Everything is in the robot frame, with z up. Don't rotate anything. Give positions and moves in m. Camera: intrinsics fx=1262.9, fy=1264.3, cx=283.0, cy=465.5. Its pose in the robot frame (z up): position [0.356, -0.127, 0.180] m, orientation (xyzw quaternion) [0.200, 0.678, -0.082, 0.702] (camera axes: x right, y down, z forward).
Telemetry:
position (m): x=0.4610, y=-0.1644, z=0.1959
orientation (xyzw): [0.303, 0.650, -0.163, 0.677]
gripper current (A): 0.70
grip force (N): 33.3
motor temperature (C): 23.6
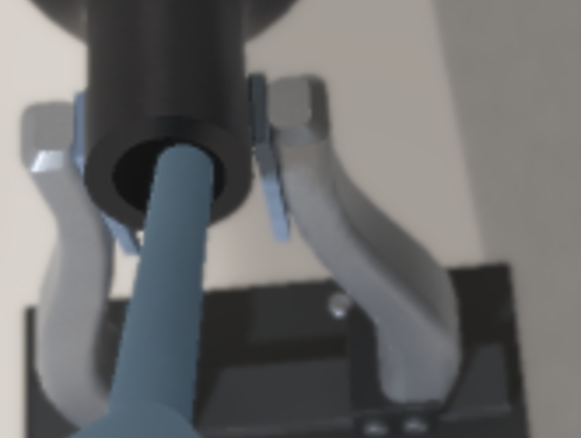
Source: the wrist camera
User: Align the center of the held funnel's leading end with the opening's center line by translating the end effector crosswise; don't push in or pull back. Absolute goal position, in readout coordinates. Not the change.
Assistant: x=0.4661, y=-0.1640, z=0.1985
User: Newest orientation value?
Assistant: [0.303, 0.650, -0.163, 0.677]
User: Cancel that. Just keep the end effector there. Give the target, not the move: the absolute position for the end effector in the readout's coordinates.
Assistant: x=0.4610, y=-0.1644, z=0.1959
